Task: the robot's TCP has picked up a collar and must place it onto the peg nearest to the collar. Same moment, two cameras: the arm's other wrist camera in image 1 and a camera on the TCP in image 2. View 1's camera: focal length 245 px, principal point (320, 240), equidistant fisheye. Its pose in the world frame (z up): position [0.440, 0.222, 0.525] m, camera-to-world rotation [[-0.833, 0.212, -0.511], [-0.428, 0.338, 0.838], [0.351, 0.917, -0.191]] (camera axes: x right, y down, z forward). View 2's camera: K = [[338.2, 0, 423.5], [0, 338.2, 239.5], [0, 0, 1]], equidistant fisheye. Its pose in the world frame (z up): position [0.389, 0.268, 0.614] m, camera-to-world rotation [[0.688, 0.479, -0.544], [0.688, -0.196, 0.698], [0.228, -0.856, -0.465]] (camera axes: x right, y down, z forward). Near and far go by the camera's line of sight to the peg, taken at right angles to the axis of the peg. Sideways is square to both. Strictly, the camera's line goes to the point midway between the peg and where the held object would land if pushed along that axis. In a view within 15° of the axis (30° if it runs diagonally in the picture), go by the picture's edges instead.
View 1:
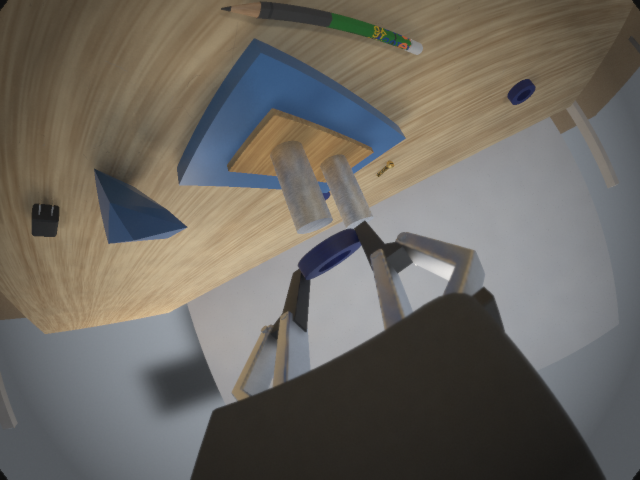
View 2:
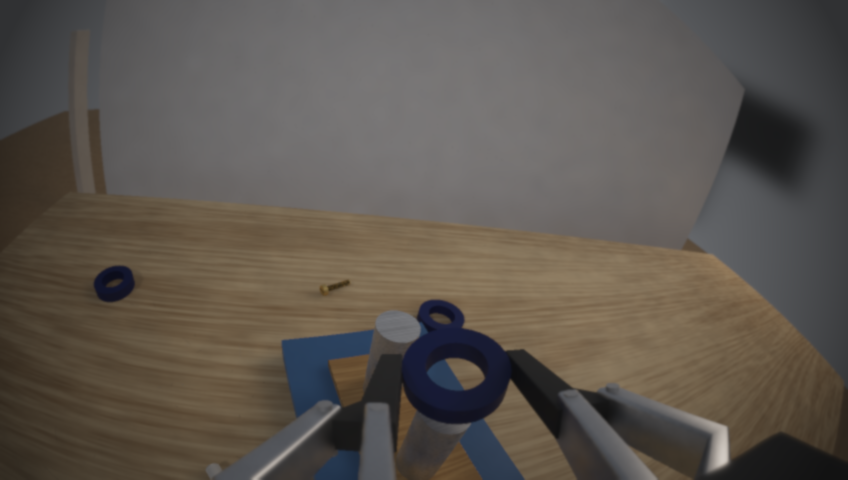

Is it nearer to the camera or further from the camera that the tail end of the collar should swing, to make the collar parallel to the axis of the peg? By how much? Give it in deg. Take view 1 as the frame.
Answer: further, 4°
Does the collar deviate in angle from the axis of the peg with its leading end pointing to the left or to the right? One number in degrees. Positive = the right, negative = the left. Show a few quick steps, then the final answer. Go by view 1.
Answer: Leading end at (326, 248)
10 mm back along its center line: (334, 260)
If it were straight, that would be at (331, 261)
The difference has a component of 3.1 px to the right
At about 1.47 px/mm, that's 3.1 / 1.47 = 2.1 mm
Its tail end leans asin(2.1 / 10) = 12° that way, so its leading end points to the left
So: -12
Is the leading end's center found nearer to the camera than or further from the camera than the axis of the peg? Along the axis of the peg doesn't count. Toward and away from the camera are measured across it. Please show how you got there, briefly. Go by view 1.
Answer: View 1: leading end at (326, 248), peg at (315, 226)
View 2: leading end at (455, 380), peg at (446, 410)
Let g be the gap along the axis, d the offset away from view 1's camera, and s the offset to the right in view 1
s ≈ 1.7 mm
In view 1 it looks 16.9 mm out along the axis: 0.97 g + 0.25 d = 16.9
In view 2 it looks 13.8 mm out along the axis: 0.59 g + 0.79 d - 0.17 s = 13.8
Solving: g = 15.9 mm, d = 6.0 mm
So: further
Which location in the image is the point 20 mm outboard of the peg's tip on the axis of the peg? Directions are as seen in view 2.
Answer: (459, 386)
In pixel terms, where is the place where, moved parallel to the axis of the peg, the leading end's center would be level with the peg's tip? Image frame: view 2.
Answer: (445, 400)
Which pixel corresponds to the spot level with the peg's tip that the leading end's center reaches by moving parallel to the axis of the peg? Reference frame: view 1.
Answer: (318, 227)
